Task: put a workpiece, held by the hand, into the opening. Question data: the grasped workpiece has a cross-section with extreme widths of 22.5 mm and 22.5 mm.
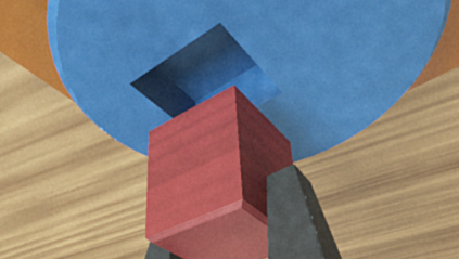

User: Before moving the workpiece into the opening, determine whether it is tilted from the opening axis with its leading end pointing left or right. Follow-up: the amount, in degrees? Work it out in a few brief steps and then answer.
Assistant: Leading end at (221, 133)
20 mm back along its center line: (224, 210)
If it were straight, that would be at (229, 209)
The difference has a component of 4.5 px left
At about 4.92 px/mm, that's 4.5 / 4.92 = 0.9 mm
Its back end leans asin(0.9 / 20) = 3° that way, so its leading end points right
Final answer: 3° right
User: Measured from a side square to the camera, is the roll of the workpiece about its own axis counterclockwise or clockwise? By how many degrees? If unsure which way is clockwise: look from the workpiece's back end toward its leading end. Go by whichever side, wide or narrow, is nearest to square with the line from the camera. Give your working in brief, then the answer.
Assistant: Across its leading end, its midline runs from (185, 151) to (260, 113)
Square to the camera, that would run from (174, 135) to (267, 130)
So it's rolled about 34° counterclockwise
Final answer: 34° counterclockwise
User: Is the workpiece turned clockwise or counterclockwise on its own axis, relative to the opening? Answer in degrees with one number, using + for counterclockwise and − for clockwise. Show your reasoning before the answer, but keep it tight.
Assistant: Across its leading end, its midline runs from (185, 151) to (260, 113)
Matched to the opening, that would run from (185, 151) to (260, 113)
So it's rolled about 0°
Final answer: 0
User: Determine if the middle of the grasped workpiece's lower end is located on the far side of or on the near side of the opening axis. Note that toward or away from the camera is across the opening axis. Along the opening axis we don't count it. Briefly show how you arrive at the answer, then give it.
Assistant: Leading end at (221, 133), opening at (207, 88)
Gap along the axis ≈ 10.0 mm
Pushed straight in, it lands at (217, 100)
Its miss has a component of 12.6 px to the far side
Scale that way ≈ 3.18 px/mm
Offset = 12.6 / 3.18 = 4.0 mm
Final answer: Far side
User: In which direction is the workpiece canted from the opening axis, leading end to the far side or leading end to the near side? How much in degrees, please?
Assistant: 1° to the near side
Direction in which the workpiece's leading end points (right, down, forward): [-0.04, -0.89, 0.46]
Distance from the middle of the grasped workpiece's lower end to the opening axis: 4.4 mm
